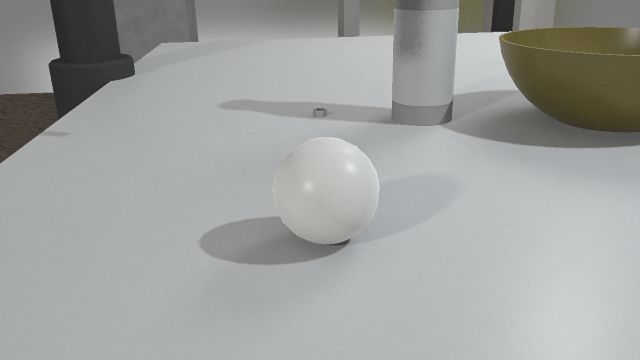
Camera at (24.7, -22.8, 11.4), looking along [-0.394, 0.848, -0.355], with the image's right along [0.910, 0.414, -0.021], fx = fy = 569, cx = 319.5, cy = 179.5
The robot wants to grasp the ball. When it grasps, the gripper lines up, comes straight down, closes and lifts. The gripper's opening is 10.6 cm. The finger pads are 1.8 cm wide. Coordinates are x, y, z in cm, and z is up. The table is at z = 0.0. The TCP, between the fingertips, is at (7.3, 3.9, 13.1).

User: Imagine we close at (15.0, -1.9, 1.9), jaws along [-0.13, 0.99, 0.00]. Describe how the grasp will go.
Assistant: It's held firmly, and lifts cleanly.
